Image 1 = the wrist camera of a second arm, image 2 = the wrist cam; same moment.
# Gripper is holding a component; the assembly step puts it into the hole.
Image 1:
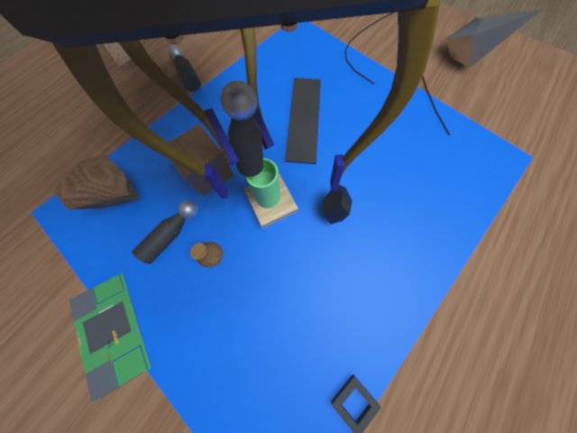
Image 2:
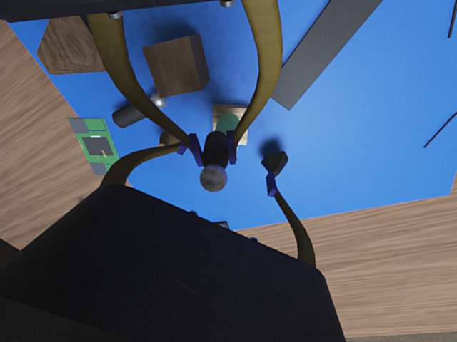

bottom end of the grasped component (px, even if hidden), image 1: [250, 165]
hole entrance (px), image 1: [261, 172]
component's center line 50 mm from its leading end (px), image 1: [242, 119]
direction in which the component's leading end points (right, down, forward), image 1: [-0.07, 0.39, 0.92]
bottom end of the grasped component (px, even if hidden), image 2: [216, 141]
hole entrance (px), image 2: [224, 145]
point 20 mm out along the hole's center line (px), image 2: [221, 155]
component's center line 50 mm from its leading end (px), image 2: [214, 168]
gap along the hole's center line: 0.006 m
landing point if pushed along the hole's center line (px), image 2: [217, 138]
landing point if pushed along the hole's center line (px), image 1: [251, 169]

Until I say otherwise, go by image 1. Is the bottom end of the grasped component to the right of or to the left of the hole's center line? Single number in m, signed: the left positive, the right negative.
0.007

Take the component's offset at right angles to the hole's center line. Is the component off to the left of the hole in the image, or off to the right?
It's off to the left.

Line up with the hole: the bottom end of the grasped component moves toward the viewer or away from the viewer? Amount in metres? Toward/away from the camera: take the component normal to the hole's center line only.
toward, 0.006 m

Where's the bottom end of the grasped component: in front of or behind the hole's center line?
behind

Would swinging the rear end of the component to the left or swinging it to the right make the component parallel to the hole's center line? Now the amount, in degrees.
left, 5.1 deg

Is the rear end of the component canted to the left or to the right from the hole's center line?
right

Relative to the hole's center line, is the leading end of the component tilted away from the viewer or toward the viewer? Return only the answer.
toward

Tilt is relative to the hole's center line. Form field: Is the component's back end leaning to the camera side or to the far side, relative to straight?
The back end leans 3.3° to the far side.

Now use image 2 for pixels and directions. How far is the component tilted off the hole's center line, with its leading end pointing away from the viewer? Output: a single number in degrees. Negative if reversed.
3.7

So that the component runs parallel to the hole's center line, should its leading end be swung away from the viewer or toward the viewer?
toward
